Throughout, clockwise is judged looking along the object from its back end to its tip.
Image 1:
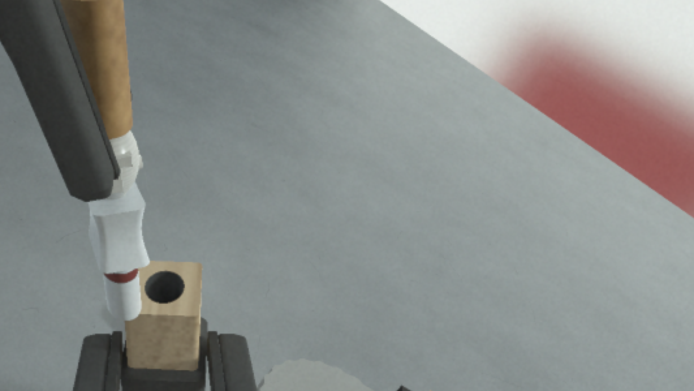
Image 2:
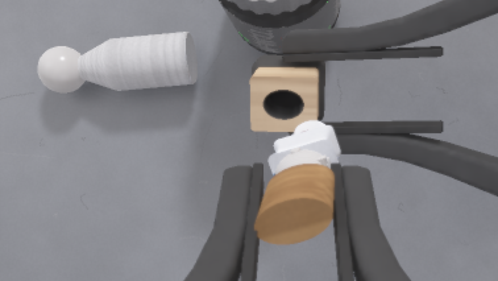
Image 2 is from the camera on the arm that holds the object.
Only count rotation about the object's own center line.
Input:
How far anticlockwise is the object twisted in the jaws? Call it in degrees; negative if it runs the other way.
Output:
19
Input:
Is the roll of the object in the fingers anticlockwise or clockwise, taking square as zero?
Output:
Anticlockwise
